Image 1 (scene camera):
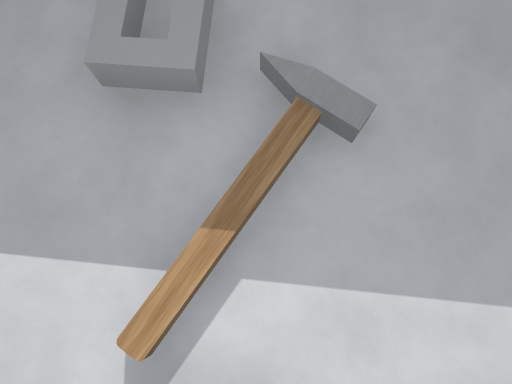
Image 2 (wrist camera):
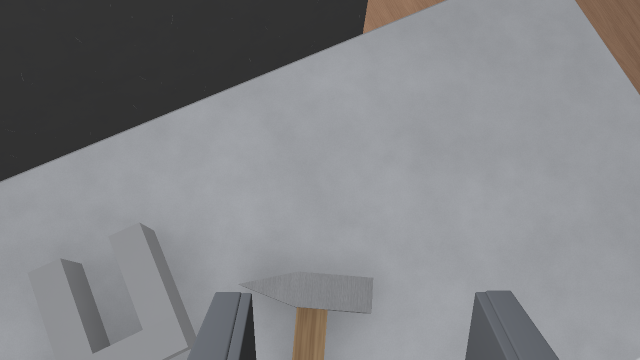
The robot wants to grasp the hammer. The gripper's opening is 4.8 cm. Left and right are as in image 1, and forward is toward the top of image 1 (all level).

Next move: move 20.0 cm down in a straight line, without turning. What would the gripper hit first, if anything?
Nothing
